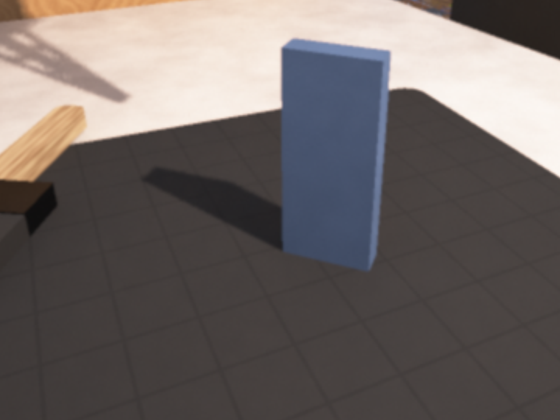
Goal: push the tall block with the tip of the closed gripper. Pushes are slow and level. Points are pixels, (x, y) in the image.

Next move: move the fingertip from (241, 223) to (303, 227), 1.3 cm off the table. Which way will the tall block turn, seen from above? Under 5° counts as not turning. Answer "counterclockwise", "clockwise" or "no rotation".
no rotation
